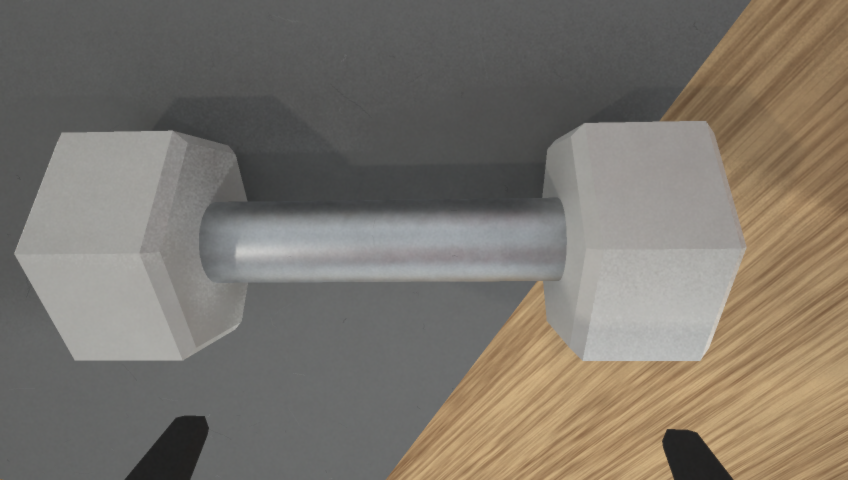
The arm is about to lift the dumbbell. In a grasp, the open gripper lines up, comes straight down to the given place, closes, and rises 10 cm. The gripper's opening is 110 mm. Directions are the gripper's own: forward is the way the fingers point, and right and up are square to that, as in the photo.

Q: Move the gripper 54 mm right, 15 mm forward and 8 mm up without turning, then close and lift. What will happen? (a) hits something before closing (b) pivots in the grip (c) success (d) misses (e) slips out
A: d
